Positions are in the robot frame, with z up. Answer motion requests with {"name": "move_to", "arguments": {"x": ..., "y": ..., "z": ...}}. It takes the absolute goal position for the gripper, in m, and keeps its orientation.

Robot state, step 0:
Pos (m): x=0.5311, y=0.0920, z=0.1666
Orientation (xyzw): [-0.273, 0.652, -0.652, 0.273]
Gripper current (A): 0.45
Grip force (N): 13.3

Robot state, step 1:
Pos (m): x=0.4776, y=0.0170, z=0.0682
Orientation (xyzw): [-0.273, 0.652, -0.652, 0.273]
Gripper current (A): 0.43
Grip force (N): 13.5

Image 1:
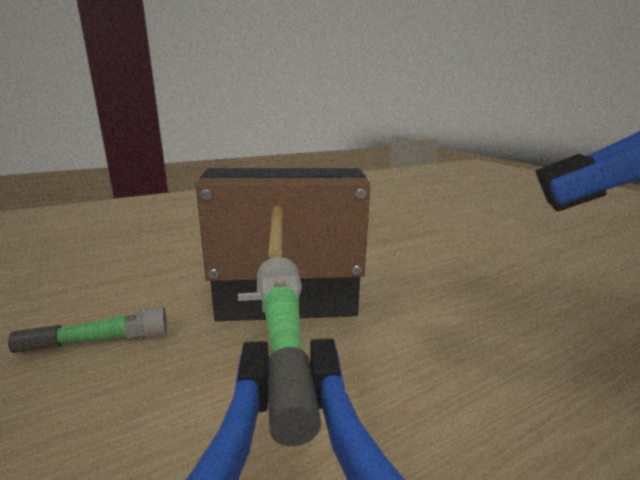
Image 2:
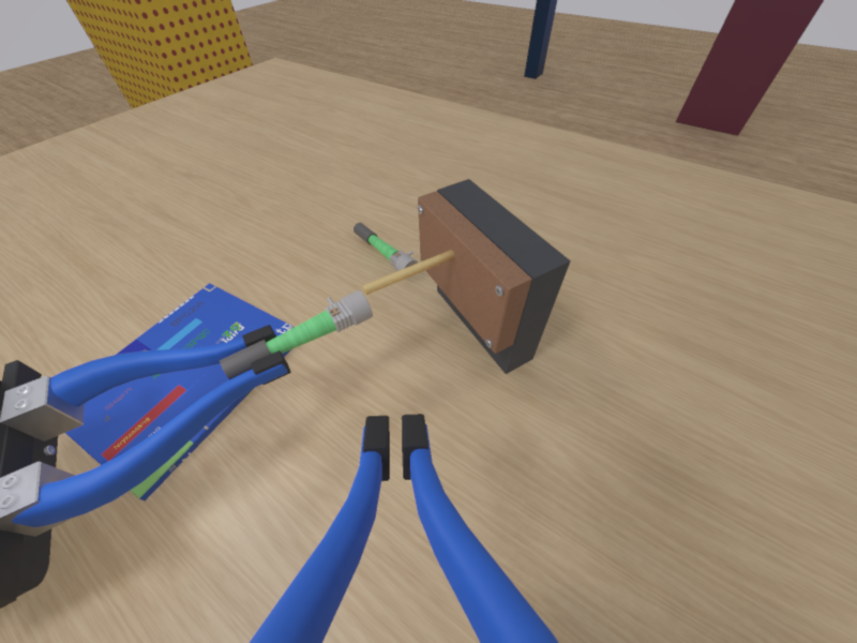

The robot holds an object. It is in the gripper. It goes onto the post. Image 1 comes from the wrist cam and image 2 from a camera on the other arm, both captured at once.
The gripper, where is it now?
x=0.4776, y=0.0170, z=0.0682
